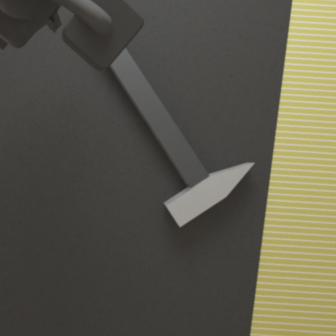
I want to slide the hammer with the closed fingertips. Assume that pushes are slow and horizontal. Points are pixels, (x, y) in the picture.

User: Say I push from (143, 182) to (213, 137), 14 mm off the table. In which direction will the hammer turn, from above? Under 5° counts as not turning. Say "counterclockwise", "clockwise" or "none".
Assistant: clockwise
